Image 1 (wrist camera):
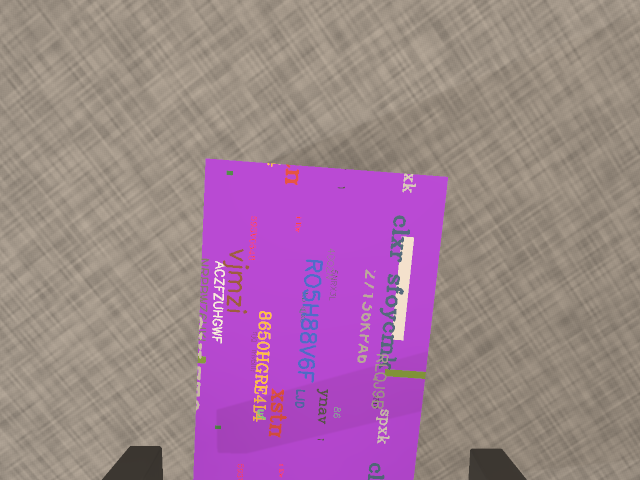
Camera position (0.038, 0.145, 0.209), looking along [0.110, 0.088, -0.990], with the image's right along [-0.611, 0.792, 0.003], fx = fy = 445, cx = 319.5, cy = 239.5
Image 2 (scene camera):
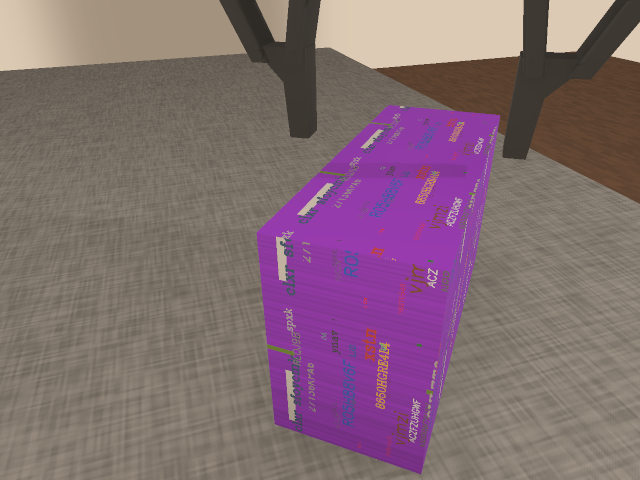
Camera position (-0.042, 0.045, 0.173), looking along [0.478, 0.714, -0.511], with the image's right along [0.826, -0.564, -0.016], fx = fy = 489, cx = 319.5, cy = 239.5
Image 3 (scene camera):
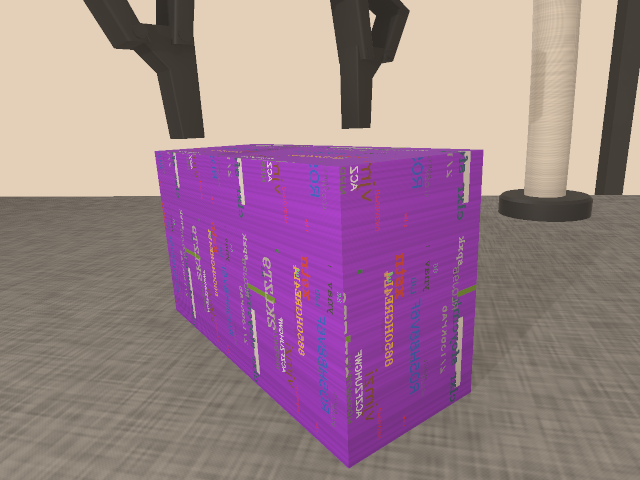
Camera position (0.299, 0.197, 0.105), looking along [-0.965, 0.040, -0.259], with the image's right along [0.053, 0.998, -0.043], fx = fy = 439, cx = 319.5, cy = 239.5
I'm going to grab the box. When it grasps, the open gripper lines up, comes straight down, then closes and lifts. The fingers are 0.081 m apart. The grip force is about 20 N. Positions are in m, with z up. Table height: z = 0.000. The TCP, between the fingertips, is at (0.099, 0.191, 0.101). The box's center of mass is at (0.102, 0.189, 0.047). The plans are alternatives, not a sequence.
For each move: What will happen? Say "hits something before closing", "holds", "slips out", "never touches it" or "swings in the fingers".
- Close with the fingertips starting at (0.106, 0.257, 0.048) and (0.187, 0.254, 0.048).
slips out
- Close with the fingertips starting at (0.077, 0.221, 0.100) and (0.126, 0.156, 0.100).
never touches it
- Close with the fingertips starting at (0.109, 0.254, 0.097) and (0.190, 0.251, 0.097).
never touches it
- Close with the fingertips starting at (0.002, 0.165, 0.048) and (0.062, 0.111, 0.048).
slips out
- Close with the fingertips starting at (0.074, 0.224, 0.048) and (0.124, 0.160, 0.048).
holds
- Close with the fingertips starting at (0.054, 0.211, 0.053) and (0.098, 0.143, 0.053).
holds
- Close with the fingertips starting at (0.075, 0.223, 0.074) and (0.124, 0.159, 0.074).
holds
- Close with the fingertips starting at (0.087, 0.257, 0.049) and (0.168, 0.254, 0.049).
slips out
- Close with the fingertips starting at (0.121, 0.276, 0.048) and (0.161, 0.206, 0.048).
hits something before closing
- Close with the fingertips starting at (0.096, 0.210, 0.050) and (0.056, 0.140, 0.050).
hits something before closing
